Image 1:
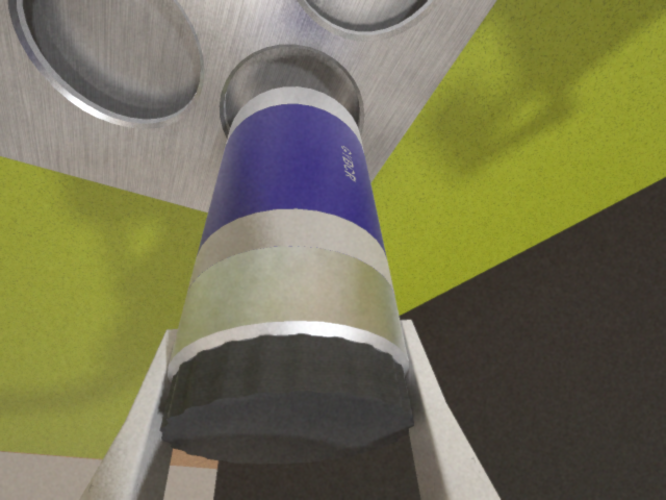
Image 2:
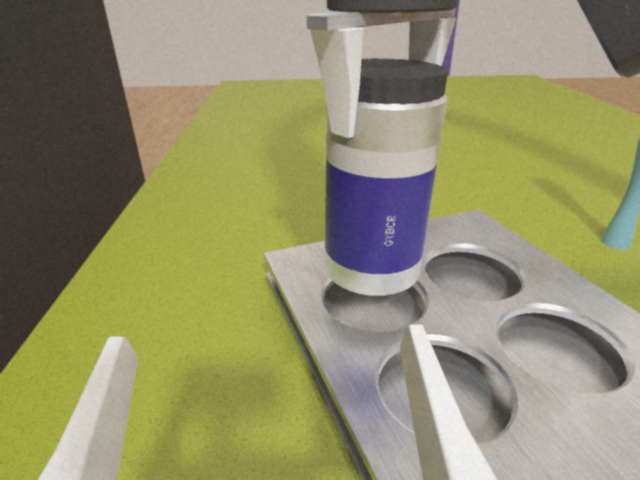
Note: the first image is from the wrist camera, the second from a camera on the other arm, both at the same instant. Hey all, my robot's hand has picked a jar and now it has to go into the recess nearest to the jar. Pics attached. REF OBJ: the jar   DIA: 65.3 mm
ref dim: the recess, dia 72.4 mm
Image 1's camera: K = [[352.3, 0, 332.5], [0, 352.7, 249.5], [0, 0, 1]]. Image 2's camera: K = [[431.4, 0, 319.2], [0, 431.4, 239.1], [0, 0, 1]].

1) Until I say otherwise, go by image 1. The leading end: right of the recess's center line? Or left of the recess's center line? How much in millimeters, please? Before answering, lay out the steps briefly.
Leading end at (296, 151), recess at (293, 122)
Gap along the axis ≈ 22.6 mm
Pushed straight in, it lands at (296, 127)
Its miss has a component of 2.9 px right
Scale that way ≈ 1.87 px/mm
Offset = 2.9 / 1.87 = 1.6 mm
Final answer: 1.6 mm right
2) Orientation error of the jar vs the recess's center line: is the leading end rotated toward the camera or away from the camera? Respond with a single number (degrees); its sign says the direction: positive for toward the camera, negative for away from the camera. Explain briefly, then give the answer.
If it were straight, the jar would be seen about 33° from end-on
It's seen about 32° from end-on
Its tail end leans 33 - 32 = 1° toward the camera, so its leading end points away from the camera
Final answer: -1
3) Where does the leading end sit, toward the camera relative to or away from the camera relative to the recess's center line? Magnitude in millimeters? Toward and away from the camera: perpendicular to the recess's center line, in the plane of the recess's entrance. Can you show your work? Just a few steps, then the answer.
Image 1: leading end at (296, 151), recess at (293, 122)
Image 2: leading end at (371, 267), recess at (374, 294)
Let g be the gap along the axis, d the offset away from image 1's camera, and s the offset to the right in image 1
s ≈ 1.5 mm
In image 1 it looks 13.4 mm out along the axis: 0.49 g + 0.87 d - 0.01 s = 13.4
In image 2 it looks 18.2 mm out along the axis: 0.79 g + 0.39 d - 0.47 s = 18.2
Solving: g = 22.6 mm, d = 2.7 mm
Final answer: 2.7 mm away
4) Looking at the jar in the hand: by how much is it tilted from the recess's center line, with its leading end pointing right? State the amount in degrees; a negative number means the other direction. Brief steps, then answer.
Leading end at (296, 151)
50 mm back along its center line: (295, 219)
If it were straight, that would be at (296, 221)
The difference has a component of 0.9 px left
At about 2.48 px/mm, that's 0.9 / 2.48 = 0.4 mm
Its tail end leans asin(0.4 / 50) = 0° that way
Final answer: 0
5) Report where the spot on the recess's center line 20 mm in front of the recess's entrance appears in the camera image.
(293, 143)
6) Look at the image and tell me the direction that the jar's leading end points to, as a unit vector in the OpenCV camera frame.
[-0.06, -0.74, 0.67]
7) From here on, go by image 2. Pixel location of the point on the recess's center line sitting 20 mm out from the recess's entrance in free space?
(375, 271)
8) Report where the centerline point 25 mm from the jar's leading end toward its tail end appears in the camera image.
(374, 236)
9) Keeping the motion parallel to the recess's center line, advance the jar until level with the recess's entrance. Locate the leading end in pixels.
(369, 293)
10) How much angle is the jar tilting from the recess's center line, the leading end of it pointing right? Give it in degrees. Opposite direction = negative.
-1
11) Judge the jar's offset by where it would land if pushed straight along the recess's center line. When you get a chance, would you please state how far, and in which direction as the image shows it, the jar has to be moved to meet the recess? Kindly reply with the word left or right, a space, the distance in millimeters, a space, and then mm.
right 3.1 mm
